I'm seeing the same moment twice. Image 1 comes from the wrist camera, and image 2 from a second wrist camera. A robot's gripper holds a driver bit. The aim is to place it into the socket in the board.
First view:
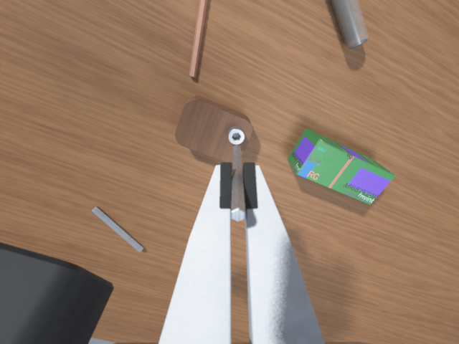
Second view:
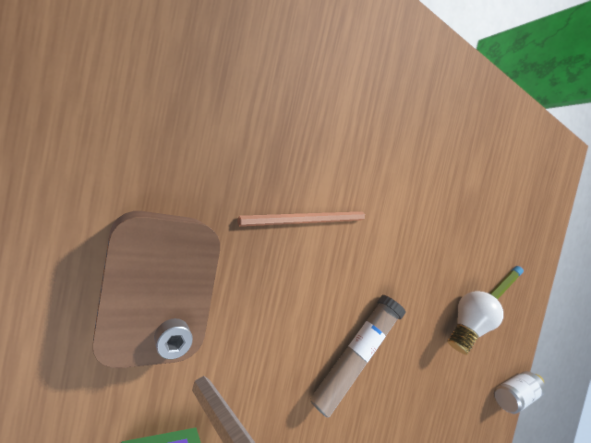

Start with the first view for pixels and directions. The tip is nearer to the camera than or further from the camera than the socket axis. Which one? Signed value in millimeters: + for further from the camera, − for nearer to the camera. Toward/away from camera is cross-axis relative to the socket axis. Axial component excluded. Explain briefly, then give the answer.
The first view: tip at (236, 148), socket at (236, 137)
The second view: tip at (200, 384), socket at (175, 343)
Let g be the gap along the axis, d the offset away from the first view's camera, and s the offset to the right in the first view
s ≈ -1.0 mm
In the first view it looks 7.4 mm out along the axis: 0.34 g + 0.94 d + 0.01 s = 7.4
In the second view it looks 14.1 mm out along the axis: 0.5 g + 0.11 d + 0.86 s = 14.1
Solving: g = 30.6 mm, d = -3.2 mm
So: -3.2

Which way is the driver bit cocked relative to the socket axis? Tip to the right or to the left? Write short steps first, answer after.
Tip at (236, 148)
50 mm back along its center line: (237, 177)
If it were straight, that would be at (242, 187)
The difference has a component of 3.8 px to the left
At about 2.1 px/mm, that's 3.8 / 2.1 = 1.8 mm
Its rear end leans asin(1.8 / 50) = 2° that way, so its tip points to the right
So: right

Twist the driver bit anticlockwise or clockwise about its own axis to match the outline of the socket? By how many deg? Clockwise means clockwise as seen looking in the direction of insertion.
22° clockwise

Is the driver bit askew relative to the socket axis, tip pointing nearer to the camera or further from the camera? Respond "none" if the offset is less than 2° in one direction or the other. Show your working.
Tip at (236, 148)
50 mm back along its center line: (237, 177)
If it were straight, that would be at (242, 187)
The difference has a component of 10.2 px nearer to the camera
At about 1.81 px/mm, that's 10.2 / 1.81 = 5.6 mm
Its rear end leans asin(5.6 / 50) = 6° that way, so its tip points further from the camera
So: further
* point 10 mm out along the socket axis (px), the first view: (237, 141)
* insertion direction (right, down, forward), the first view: [-0.03, -0.46, 0.88]
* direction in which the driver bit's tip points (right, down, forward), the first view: [0.02, -0.37, 0.93]
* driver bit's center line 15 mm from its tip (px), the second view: (219, 413)
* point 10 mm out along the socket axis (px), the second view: (180, 357)
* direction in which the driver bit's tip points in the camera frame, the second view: [-0.58, -0.07, 0.81]
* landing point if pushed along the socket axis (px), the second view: (181, 337)
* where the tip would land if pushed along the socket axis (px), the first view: (234, 133)
